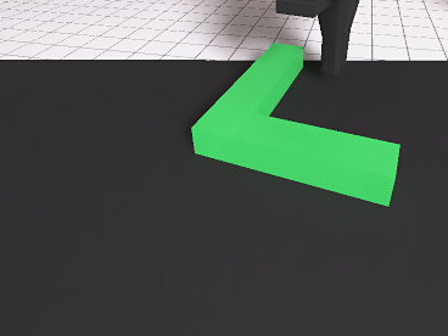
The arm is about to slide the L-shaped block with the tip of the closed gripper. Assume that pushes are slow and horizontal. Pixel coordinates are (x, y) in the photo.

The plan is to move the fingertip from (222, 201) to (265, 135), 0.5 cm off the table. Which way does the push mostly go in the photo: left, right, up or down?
up

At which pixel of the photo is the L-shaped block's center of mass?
(276, 111)

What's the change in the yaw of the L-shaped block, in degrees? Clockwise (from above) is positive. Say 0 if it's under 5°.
0
